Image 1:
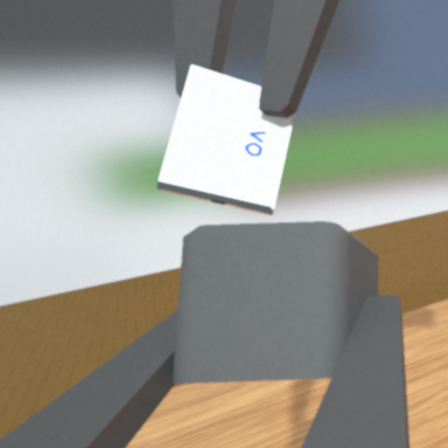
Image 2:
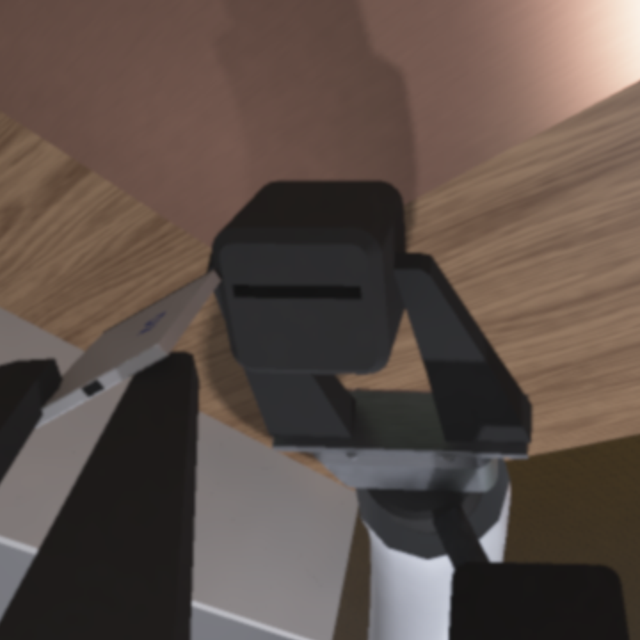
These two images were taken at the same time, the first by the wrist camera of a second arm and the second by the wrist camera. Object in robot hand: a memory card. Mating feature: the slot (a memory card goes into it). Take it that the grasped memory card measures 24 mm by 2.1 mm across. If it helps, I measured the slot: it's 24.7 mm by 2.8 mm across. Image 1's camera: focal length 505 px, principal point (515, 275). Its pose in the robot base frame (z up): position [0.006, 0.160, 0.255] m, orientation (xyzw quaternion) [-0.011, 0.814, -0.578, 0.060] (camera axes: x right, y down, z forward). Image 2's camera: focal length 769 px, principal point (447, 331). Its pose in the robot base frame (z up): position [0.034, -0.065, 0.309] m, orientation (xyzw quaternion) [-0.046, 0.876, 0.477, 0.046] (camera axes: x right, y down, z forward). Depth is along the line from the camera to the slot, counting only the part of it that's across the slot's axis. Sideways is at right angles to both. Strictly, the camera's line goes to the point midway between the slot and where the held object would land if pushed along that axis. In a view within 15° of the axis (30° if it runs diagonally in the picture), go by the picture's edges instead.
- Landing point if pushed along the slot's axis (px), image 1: (214, 247)
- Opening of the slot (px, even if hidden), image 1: (298, 242)
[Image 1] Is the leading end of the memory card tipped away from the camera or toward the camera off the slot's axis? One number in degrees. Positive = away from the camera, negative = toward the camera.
-1
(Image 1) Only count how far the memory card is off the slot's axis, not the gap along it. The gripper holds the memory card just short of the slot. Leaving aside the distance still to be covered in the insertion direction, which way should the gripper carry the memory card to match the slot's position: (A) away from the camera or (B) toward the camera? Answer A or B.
B
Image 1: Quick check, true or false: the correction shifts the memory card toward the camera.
True
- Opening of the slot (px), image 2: (296, 292)
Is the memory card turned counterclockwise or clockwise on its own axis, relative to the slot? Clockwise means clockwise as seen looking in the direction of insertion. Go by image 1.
Counterclockwise
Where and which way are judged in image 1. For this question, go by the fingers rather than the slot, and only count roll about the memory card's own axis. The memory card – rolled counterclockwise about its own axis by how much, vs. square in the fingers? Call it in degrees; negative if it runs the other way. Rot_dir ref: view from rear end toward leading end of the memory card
27
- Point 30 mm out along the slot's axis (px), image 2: (245, 377)
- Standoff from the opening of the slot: 1.09 cm
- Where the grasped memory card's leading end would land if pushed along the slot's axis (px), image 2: (187, 277)
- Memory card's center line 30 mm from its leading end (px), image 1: (245, 91)
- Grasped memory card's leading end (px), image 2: (163, 304)
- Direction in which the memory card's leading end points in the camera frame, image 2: [-0.03, -0.40, 0.92]
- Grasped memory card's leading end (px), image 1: (217, 202)
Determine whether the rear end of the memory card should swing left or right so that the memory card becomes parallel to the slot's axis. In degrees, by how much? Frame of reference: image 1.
Left, 9 degrees
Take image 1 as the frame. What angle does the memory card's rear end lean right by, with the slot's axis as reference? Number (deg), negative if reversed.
9
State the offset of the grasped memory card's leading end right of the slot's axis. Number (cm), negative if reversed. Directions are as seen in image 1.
-1.72
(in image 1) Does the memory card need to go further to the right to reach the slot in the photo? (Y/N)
Y
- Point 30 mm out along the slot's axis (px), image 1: (302, 119)
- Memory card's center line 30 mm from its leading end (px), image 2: (97, 382)
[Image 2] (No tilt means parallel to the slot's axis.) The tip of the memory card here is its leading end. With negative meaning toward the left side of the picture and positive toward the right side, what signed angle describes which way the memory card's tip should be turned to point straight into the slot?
+2°
